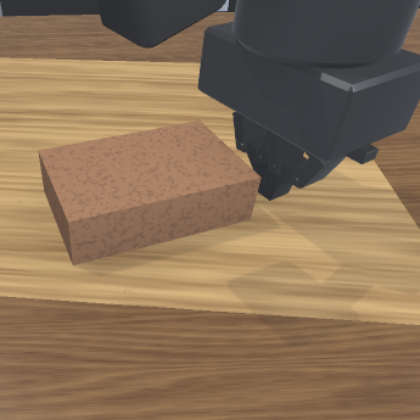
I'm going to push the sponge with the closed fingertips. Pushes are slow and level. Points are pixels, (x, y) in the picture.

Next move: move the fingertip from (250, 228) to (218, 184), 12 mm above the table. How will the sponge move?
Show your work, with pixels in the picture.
In the picture, it goes mostly up.
The center of mass is at (143, 184).
The push's line passes right of the center of mass.
Pushing up, right of the center of mass, turns it counterclockwise.
Answer: It slides, and turns counterclockwise by about 30° (seen from above).
